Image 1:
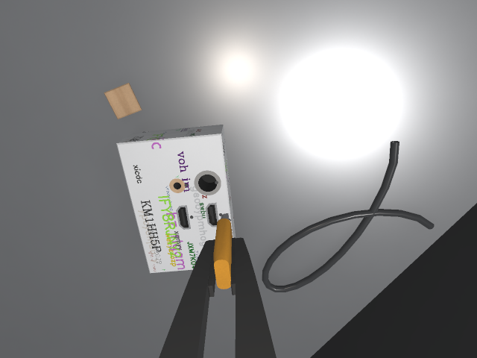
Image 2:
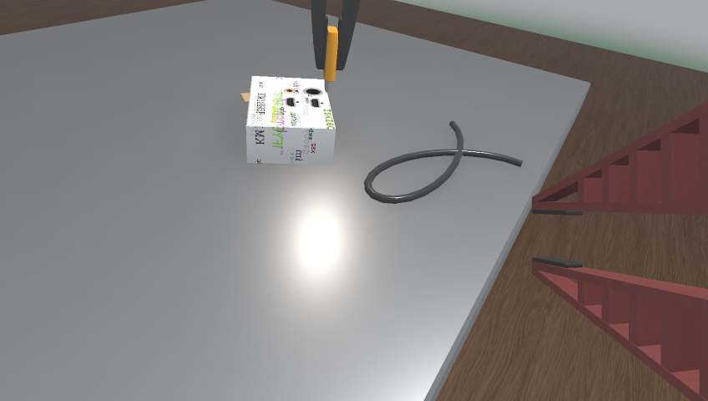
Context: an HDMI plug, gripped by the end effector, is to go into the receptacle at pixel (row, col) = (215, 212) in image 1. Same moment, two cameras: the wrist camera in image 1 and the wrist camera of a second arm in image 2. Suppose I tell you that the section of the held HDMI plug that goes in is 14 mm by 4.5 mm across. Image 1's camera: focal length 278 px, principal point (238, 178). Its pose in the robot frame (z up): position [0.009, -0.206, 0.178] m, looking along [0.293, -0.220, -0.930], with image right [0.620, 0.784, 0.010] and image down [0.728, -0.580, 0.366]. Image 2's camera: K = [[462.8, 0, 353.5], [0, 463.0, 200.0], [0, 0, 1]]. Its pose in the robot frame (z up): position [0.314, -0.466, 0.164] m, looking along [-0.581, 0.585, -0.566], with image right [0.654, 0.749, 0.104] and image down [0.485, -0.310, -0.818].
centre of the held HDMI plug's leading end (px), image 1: (225, 224)
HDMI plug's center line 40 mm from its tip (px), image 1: (222, 271)
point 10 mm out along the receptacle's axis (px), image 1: (210, 223)
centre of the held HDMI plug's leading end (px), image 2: (327, 89)
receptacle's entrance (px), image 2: (314, 103)
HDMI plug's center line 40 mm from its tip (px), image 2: (332, 32)
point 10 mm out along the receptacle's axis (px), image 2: (315, 89)
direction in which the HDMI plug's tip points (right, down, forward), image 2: [-0.10, 0.81, 0.57]
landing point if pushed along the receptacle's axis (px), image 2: (326, 103)
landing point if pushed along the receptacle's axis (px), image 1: (226, 214)
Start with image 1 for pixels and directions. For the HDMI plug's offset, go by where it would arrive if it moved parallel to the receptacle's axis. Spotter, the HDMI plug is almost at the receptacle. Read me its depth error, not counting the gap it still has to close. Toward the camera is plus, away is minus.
+1.3 mm
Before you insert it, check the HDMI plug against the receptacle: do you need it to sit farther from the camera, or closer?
Farther
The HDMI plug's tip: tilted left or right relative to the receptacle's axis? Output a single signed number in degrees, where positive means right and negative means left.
0
